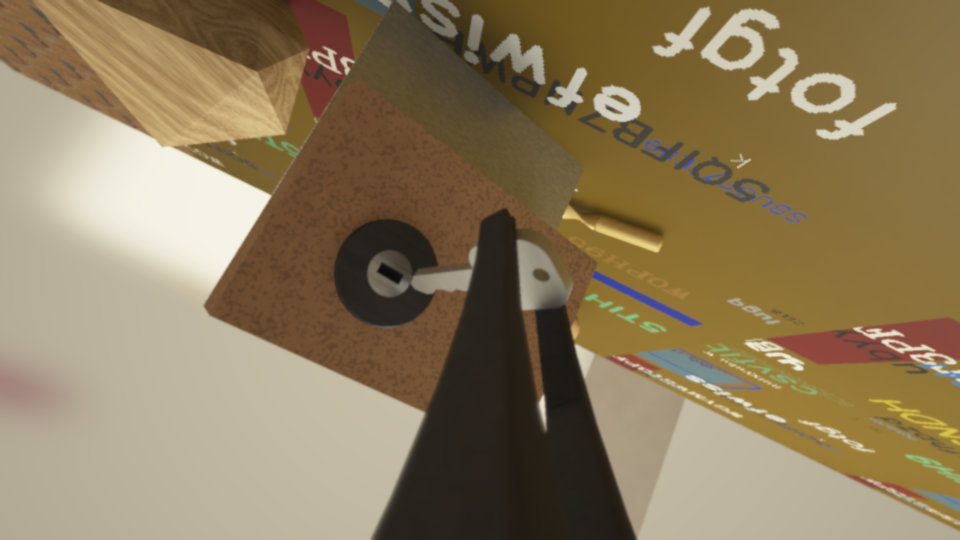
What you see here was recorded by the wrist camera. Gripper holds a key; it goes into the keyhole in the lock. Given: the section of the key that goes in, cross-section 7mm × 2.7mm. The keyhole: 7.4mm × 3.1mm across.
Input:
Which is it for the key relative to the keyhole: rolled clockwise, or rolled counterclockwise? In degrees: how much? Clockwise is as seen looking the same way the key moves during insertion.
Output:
Clockwise, 17°
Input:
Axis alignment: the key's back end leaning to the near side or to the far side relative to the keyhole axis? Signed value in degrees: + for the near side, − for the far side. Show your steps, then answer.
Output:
If it were straight, the key would be seen about 24° from end-on
It's seen about 44° from end-on
Its back end leans 44 - 24 = 20° to the far side, so its leading end points to the near side
Final answer: -20
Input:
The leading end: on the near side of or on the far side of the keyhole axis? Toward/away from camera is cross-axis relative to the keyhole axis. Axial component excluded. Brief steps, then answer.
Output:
Leading end at (415, 282), keyhole at (390, 273)
Gap along the axis ≈ 6.7 mm
Pushed straight in, it lands at (405, 282)
Its miss has a component of 15.7 px to the far side
Scale that way ≈ 3.38 px/mm
Offset = 15.7 / 3.38 = 4.6 mm
Final answer: Far side
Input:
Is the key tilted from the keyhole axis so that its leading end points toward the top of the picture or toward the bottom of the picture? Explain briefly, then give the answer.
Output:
Leading end at (415, 282)
30 mm back along its center line: (505, 273)
If it were straight, that would be at (470, 286)
The difference has a component of 15.0 px toward the top of the picture
At about 4.43 px/mm, that's 15.0 / 4.43 = 3.4 mm
Its back end leans asin(3.4 / 30) = 7° that way, so its leading end points toward the bottom of the picture
Final answer: Down
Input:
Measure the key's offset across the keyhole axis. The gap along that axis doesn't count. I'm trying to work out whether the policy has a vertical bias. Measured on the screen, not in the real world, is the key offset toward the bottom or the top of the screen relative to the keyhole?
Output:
Bottom
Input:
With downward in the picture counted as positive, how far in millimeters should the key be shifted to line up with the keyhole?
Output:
-2.2 mm
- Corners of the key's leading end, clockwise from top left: (415, 276), (419, 282), (414, 289), (410, 283)
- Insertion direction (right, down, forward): [-0.51, -0.01, 0.86]
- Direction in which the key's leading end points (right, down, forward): [-0.78, 0.09, 0.62]
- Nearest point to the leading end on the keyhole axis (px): (399, 273)
